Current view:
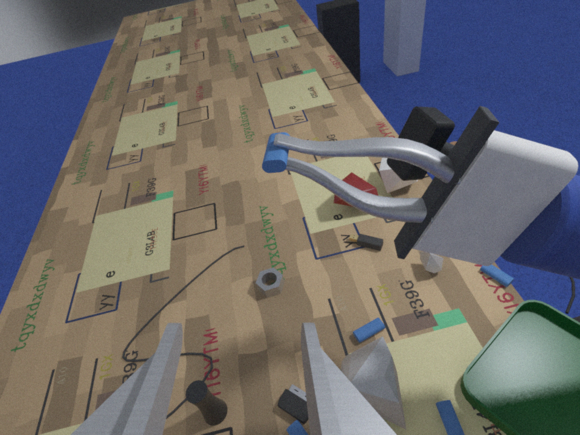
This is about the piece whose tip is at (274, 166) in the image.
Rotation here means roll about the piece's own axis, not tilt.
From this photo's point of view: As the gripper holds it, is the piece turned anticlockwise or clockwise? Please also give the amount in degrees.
23° anticlockwise
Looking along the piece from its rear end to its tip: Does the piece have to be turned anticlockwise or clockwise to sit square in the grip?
anticlockwise
